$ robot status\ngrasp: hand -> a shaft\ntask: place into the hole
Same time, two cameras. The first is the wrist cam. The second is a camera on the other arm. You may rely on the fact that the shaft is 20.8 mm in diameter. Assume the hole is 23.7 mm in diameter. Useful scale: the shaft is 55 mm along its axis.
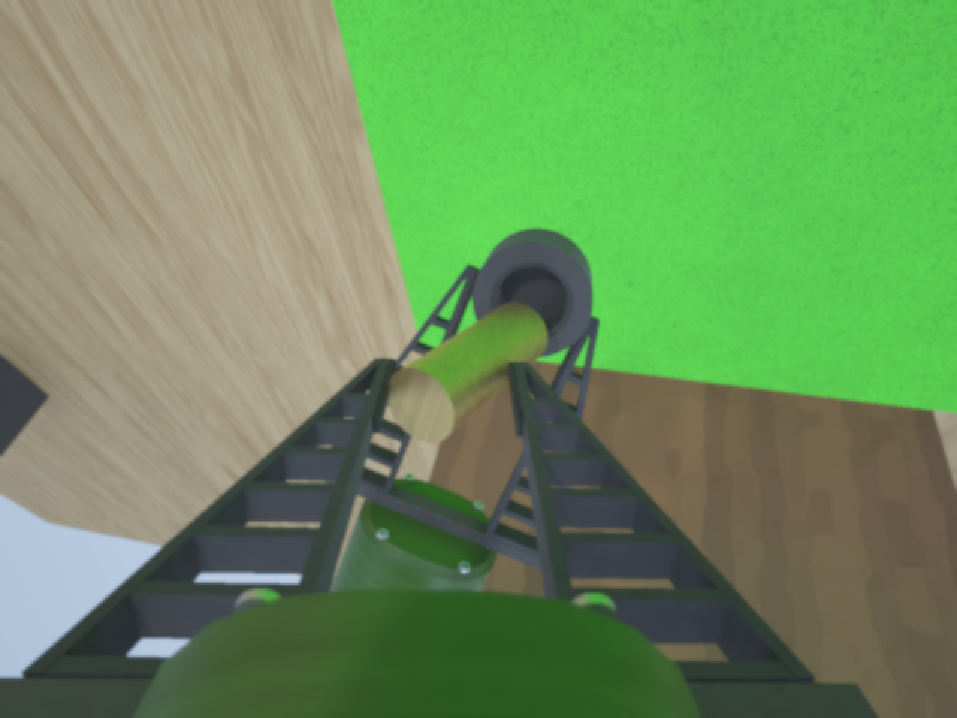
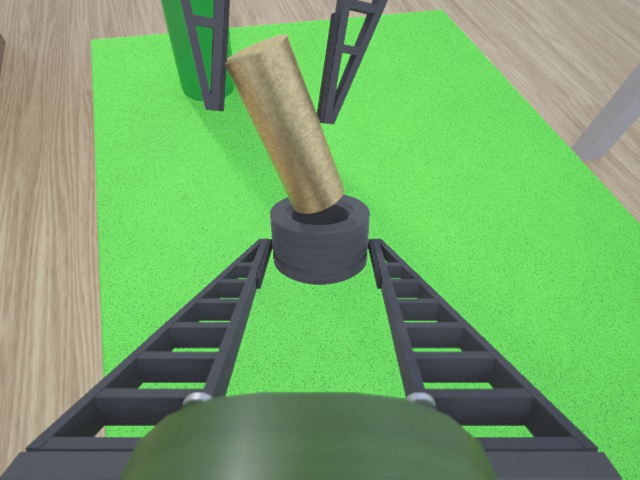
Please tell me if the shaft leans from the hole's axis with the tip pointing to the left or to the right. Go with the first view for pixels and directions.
Right
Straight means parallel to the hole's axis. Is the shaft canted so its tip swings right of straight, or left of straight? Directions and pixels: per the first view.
Right
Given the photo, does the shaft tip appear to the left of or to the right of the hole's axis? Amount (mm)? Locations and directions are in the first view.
2 mm left
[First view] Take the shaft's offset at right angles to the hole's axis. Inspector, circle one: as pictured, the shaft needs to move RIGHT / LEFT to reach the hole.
Right
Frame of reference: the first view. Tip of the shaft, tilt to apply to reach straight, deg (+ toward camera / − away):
-6°
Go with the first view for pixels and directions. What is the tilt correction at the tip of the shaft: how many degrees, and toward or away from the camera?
6° away from the camera
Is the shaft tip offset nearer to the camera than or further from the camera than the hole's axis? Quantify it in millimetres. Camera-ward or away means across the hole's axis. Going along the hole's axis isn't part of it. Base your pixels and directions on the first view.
8 mm further
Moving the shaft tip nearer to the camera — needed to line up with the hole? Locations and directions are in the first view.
Yes
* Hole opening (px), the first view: (531, 302)
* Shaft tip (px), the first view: (518, 333)
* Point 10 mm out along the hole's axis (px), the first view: (529, 312)
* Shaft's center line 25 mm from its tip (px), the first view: (479, 362)
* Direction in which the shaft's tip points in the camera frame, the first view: [0.50, -0.37, 0.79]
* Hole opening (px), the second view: (320, 209)
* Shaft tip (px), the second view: (318, 196)
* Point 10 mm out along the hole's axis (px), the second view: (319, 186)
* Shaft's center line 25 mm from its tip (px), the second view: (293, 137)
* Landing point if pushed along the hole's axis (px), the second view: (318, 218)
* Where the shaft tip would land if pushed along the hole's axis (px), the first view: (521, 323)
